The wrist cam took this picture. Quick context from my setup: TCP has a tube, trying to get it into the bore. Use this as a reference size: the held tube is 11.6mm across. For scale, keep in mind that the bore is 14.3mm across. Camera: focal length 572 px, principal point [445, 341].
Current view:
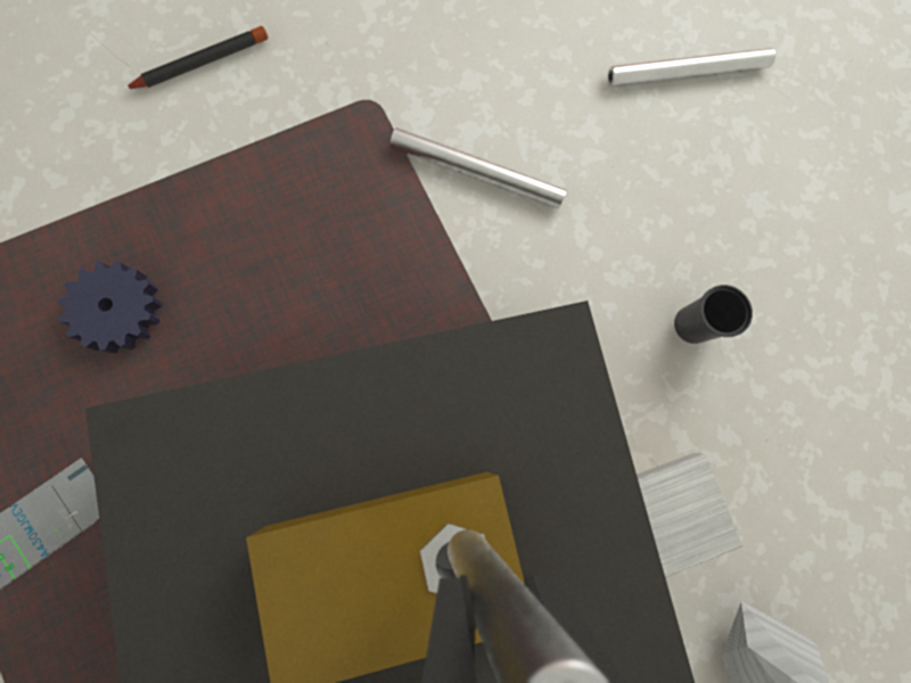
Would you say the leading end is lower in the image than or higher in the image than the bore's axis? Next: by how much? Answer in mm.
Higher, 8.5 mm

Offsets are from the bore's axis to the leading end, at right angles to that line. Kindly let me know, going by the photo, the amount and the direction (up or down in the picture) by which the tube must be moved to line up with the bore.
Down, 8.5 mm

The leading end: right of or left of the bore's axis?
Right

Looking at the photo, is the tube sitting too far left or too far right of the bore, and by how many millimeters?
Too far right, 0.6 mm

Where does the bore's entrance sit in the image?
[456, 562]

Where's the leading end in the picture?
[467, 550]

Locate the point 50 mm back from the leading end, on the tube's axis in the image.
[494, 594]

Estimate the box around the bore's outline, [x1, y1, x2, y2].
[435, 540, 477, 585]

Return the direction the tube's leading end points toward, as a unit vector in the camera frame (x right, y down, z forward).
[-0.07, 0.18, 0.98]

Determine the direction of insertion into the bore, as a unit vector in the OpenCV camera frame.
[-0.07, 0.18, 0.98]

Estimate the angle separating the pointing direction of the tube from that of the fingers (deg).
23.2°

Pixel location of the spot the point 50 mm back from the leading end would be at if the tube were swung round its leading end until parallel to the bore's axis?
[494, 594]

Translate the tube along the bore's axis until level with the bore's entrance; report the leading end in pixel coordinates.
[458, 535]
